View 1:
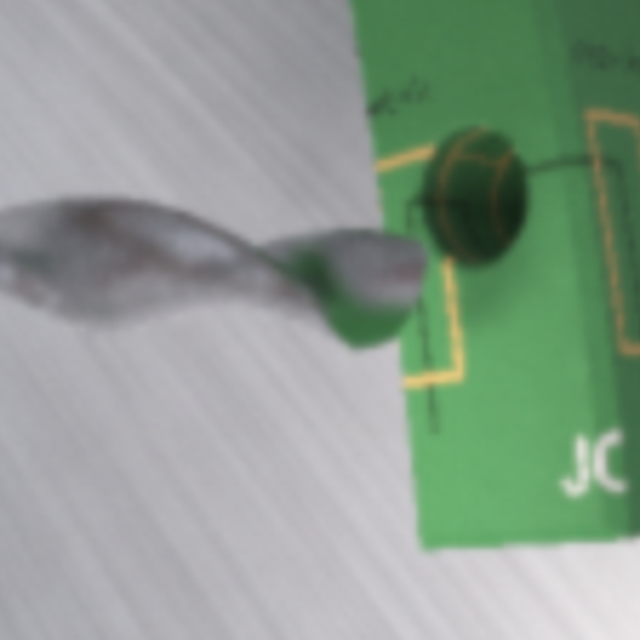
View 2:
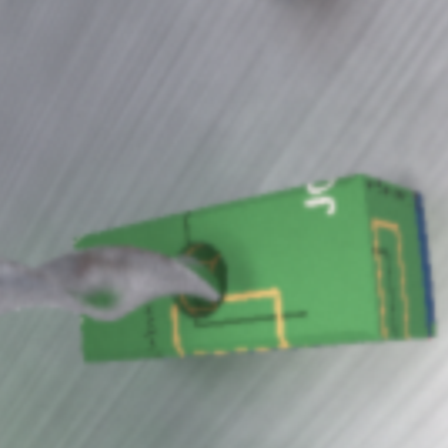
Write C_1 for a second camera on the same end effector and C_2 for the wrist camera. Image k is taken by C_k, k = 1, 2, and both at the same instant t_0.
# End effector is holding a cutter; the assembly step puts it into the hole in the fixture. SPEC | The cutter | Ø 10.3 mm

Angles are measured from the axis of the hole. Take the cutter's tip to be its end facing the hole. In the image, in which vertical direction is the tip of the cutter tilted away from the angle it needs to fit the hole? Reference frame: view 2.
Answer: Up

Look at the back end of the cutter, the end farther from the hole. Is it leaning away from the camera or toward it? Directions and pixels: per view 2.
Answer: Away

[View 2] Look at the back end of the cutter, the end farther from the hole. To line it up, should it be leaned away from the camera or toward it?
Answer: Toward it

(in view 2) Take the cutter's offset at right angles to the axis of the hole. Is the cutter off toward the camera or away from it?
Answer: toward
